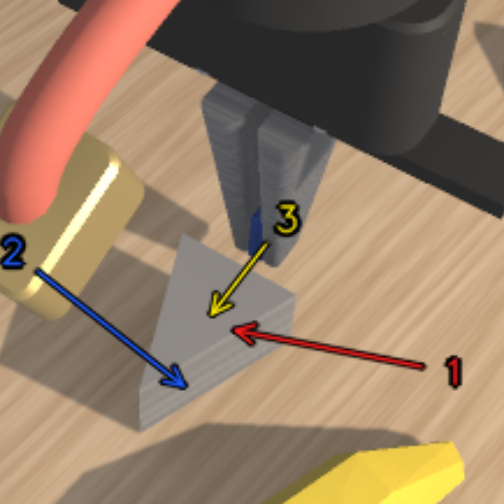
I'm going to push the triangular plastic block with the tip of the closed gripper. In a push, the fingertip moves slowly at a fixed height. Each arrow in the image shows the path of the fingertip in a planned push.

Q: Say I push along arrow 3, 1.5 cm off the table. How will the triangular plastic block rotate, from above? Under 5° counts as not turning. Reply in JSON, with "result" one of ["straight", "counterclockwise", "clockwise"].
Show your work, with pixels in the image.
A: The push goes from (266, 244) to (212, 313).
In the image, it goes mostly down.
The center of mass is at (205, 327). Projected to the push's height, it's at (206, 321).
The push's line passes through the center of mass.
Pushing down, through the center of mass, slides it with almost no turn.
Answer: {"result": "straight"}
